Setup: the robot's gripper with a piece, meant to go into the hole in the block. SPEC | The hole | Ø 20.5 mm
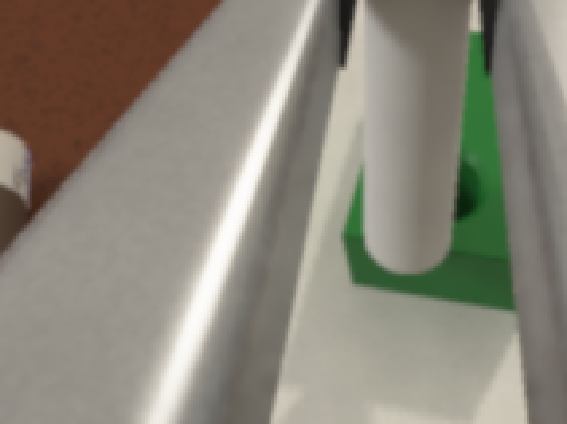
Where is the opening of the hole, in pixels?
(441, 182)
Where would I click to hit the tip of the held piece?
(407, 235)
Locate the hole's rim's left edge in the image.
(401, 185)
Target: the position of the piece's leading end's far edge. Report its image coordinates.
(405, 200)
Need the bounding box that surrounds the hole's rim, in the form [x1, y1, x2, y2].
[401, 149, 481, 219]
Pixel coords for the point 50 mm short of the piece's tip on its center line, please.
(415, 63)
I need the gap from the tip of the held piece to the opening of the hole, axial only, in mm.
5.9 mm
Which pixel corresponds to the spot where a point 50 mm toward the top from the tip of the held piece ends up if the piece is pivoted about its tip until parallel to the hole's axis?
(390, 88)
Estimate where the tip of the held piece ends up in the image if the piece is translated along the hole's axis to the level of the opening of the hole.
(409, 249)
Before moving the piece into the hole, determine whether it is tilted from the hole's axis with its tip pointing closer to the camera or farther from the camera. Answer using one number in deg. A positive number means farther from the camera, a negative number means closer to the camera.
-7.4
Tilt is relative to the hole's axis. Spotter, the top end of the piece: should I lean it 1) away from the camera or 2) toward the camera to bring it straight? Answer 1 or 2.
2
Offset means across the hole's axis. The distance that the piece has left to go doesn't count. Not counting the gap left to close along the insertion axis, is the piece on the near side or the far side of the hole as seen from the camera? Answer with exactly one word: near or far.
near
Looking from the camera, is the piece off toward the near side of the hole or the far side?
Near side
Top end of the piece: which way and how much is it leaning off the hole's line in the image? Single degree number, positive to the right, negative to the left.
5.7°
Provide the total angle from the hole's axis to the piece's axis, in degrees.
9.3 deg
